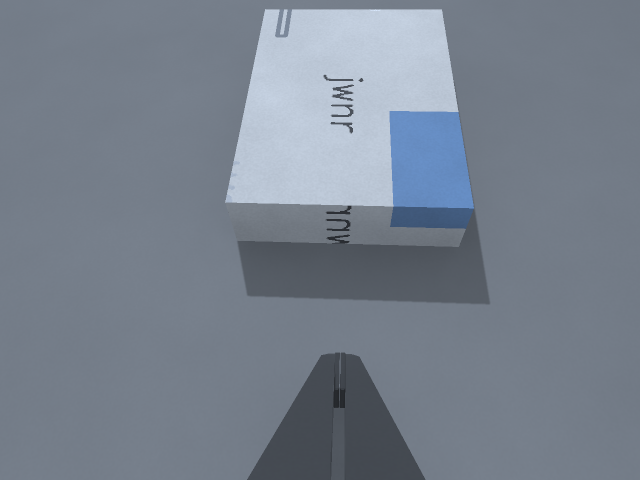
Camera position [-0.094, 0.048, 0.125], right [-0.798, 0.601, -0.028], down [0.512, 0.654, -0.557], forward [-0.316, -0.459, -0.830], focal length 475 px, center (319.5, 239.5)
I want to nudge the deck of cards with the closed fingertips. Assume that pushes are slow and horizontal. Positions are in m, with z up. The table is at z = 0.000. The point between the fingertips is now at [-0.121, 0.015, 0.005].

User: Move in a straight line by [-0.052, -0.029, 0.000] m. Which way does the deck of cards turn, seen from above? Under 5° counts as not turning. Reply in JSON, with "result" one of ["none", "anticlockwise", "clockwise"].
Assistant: {"result": "anticlockwise"}
